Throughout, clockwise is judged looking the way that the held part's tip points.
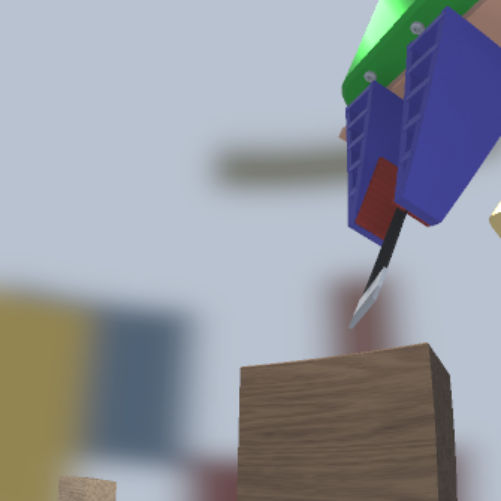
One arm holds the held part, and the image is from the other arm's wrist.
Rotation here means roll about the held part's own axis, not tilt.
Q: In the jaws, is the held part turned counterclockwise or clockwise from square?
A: Clockwise
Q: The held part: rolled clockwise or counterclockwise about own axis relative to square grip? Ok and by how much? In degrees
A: 18° clockwise
